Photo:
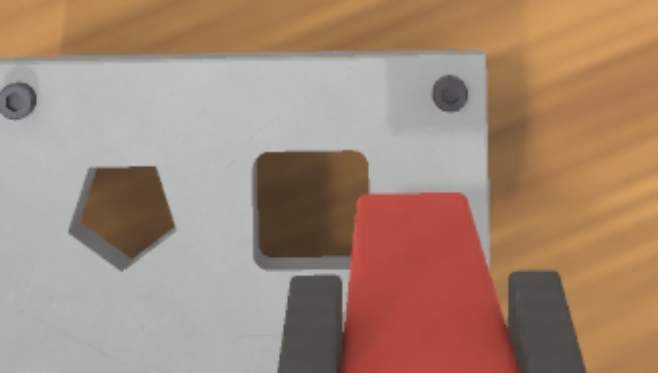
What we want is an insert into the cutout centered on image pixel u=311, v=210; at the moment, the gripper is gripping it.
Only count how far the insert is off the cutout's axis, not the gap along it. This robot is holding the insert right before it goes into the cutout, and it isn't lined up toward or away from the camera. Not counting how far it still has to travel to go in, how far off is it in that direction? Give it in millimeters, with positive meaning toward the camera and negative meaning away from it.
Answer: -0.8 mm
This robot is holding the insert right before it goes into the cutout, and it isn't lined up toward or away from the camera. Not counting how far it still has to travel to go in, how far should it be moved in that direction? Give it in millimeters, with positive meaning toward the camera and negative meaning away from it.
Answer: +0.8 mm
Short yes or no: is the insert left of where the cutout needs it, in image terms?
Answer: No
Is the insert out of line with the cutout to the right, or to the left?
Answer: right
